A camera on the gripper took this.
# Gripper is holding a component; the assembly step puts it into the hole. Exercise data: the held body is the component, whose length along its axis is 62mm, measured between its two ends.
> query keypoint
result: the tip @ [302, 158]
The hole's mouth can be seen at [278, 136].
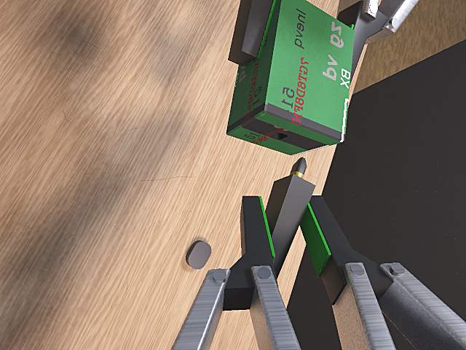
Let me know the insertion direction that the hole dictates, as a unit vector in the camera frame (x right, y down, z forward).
[0.17, -0.97, 0.19]
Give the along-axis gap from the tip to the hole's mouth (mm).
1.3 mm
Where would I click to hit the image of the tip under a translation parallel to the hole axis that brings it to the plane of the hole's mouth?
[302, 156]
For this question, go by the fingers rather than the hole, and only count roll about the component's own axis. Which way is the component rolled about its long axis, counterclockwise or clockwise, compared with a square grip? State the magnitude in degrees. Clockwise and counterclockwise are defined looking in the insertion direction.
Hard to tell from this view: somewhere between 31° clockwise and 1° clockwise. A closer look or another angle would help.
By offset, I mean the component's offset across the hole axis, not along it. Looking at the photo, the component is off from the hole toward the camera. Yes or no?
No
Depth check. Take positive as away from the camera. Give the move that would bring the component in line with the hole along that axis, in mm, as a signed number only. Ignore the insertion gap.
-25.0
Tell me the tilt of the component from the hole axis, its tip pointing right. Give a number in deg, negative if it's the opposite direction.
11
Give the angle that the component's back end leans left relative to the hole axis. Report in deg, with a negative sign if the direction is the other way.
11
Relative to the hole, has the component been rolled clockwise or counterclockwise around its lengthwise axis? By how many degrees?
Can't tell exactly from this view: somewhere between 4° clockwise and 26° counterclockwise. A closer look or another angle would help.
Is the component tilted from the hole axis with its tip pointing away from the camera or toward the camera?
Away
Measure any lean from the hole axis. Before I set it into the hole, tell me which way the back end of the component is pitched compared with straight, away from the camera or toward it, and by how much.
Toward the camera by 9°
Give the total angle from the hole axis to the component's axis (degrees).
14°
